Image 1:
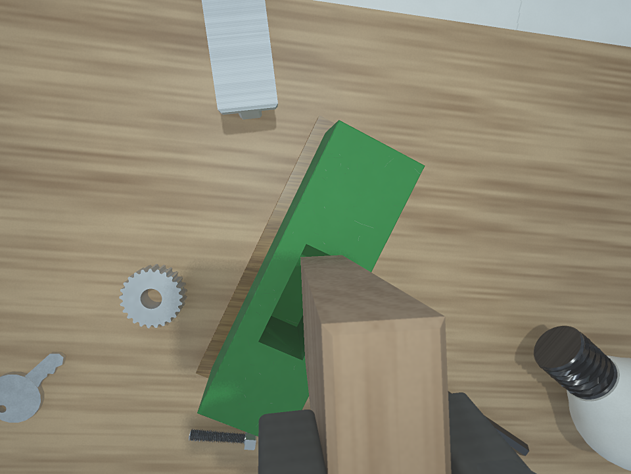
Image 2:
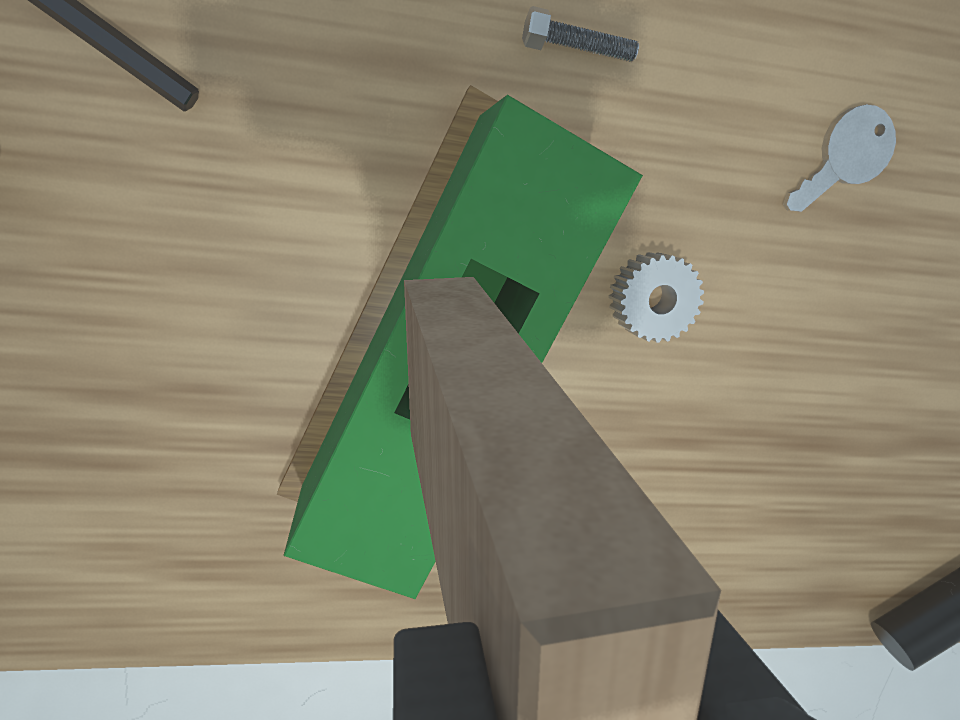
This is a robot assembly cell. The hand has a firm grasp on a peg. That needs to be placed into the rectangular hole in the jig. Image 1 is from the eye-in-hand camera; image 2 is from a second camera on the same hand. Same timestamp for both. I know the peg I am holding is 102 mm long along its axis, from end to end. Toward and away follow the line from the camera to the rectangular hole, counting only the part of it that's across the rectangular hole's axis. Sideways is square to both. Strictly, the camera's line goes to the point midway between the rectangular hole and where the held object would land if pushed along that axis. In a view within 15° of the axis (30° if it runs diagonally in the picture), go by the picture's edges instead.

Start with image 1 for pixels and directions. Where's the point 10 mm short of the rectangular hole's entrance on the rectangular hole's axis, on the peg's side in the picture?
[306, 311]

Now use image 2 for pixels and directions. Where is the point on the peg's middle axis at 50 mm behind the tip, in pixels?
[482, 469]

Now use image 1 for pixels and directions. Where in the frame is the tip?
[323, 307]

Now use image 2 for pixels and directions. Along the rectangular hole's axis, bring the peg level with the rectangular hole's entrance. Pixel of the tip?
[438, 352]

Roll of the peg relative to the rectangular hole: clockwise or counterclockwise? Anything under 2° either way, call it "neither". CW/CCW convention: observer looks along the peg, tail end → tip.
counterclockwise

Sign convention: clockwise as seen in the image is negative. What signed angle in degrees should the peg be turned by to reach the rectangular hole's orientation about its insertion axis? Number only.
-28

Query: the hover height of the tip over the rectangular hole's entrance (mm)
4.4 mm

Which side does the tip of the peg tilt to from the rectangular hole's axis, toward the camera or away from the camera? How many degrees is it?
toward, 7°

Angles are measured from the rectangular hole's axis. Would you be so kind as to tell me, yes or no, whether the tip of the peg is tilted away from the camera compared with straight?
No

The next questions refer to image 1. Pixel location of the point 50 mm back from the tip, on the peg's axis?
[339, 348]

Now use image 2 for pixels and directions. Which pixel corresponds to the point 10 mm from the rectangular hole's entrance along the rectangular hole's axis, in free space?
[472, 364]

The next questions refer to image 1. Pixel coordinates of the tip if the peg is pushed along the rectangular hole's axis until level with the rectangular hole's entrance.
[321, 303]

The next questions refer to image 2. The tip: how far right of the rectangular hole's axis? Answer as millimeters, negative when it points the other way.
-6.2

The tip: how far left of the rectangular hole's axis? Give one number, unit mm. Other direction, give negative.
+6.2

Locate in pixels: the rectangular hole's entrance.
[466, 353]

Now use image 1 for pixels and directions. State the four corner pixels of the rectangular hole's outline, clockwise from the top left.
[306, 243], [350, 264], [302, 360], [258, 341]

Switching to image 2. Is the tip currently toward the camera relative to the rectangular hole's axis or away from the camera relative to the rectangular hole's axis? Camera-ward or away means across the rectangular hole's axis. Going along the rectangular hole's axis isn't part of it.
toward

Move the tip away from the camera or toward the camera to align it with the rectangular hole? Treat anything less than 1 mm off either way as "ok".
away

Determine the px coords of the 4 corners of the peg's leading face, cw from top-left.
[409, 283], [467, 280], [468, 423], [415, 428]

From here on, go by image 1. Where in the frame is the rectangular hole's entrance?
[304, 303]

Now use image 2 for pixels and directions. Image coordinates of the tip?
[440, 357]
